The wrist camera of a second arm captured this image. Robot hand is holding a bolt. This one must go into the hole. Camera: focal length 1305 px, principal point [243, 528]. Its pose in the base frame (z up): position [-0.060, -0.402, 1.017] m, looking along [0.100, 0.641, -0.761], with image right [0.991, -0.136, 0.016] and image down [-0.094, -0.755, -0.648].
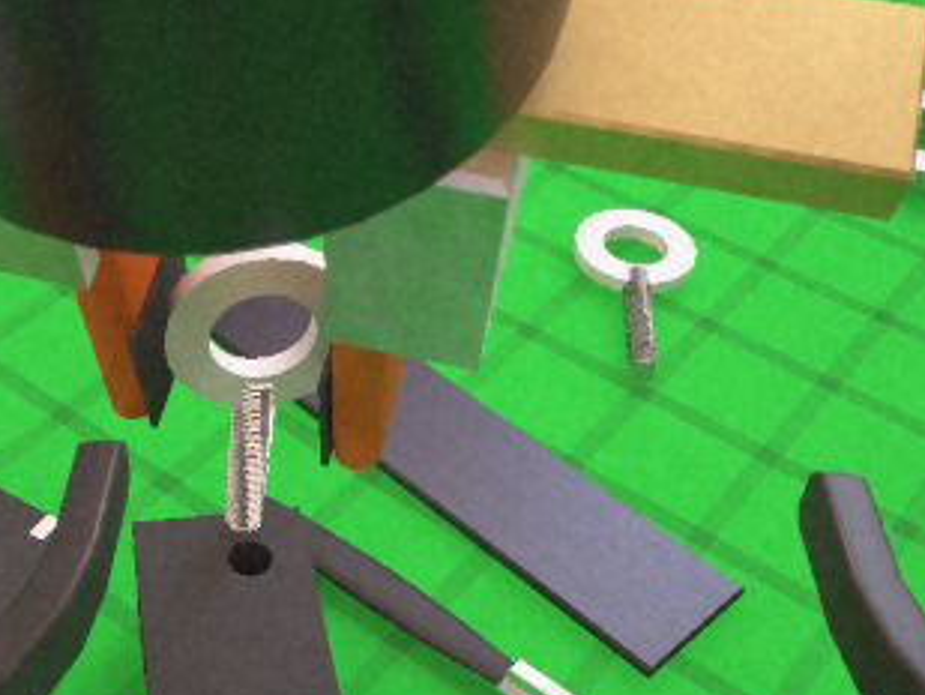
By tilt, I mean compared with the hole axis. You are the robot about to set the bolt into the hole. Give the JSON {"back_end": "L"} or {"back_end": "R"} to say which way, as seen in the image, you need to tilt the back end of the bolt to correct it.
{"back_end": "L"}

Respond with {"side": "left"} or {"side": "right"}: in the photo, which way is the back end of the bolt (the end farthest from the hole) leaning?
{"side": "right"}

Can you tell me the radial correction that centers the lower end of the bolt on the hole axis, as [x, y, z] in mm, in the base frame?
[0.2, -6.4, 0.0]

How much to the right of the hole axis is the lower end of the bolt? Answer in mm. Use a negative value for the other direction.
-1.2

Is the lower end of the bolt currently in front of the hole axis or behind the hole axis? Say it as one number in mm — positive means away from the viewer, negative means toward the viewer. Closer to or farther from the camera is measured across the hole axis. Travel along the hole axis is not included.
+6.3

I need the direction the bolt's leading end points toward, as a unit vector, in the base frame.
[-0.04, 0.02, -1.00]

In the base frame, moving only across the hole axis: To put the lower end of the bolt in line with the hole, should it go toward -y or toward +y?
-y
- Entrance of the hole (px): [249, 558]
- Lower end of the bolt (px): [243, 519]
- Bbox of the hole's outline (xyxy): [227, 541, 271, 575]
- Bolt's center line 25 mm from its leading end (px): [253, 407]
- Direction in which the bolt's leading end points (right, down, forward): [-0.06, 0.64, 0.77]
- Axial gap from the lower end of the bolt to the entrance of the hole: 1.9 mm
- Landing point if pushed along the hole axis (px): [242, 527]
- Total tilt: 3°
